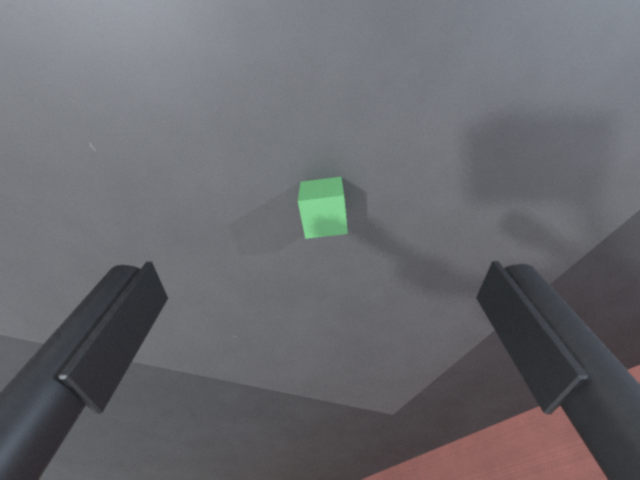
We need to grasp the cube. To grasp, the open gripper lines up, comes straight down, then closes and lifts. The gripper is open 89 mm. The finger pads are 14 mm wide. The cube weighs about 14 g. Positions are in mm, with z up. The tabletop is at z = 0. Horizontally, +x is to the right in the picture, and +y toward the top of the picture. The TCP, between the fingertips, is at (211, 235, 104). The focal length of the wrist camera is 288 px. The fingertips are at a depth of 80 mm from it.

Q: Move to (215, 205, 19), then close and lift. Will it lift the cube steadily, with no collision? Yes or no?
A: Yes

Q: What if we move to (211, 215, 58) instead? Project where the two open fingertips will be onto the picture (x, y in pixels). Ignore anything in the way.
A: (222, 240) and (420, 240)

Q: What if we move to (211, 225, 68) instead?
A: (209, 234) and (433, 233)

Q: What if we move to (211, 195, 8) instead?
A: (250, 220) and (392, 219)
